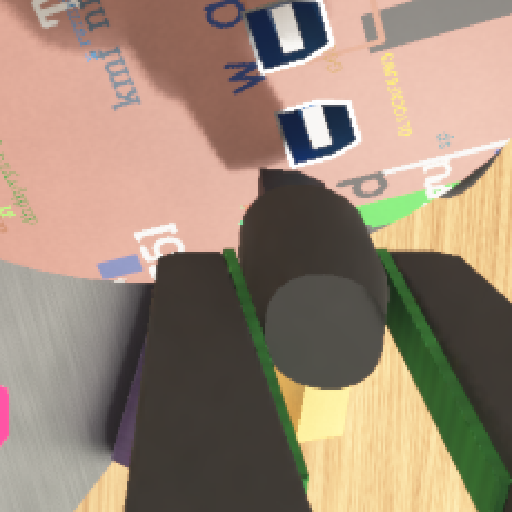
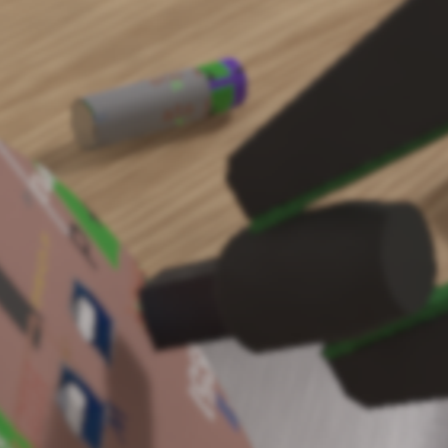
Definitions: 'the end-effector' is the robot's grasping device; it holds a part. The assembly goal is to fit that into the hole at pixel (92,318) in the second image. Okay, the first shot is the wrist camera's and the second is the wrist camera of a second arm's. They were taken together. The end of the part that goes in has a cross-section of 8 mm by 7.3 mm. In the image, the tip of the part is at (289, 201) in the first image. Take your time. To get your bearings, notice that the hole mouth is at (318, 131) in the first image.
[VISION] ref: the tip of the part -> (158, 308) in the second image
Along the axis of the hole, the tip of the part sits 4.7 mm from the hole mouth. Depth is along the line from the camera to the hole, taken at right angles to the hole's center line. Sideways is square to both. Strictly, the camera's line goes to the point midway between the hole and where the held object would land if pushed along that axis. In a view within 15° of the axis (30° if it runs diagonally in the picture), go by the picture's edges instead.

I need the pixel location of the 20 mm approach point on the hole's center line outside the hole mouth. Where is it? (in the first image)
(370, 254)
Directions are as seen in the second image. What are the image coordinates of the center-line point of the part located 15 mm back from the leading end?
(276, 284)
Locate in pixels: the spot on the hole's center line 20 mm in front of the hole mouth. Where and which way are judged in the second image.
(258, 234)
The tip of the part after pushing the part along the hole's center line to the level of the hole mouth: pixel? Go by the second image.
(123, 326)
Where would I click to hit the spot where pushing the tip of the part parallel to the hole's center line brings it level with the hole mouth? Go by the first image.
(280, 174)
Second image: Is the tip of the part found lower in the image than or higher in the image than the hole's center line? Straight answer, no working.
Lower
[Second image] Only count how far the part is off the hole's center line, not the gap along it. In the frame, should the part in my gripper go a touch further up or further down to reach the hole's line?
up
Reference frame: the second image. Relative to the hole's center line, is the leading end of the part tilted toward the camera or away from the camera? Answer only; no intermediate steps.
Away
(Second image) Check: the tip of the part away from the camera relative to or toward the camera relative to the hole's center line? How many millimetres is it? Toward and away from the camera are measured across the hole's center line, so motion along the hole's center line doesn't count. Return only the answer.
7.4 mm away
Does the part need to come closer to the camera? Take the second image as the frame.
Yes.
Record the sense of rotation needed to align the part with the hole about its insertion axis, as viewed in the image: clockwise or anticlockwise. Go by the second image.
anticlockwise
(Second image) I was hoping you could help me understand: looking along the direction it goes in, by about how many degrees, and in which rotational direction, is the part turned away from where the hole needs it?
19.5° clockwise
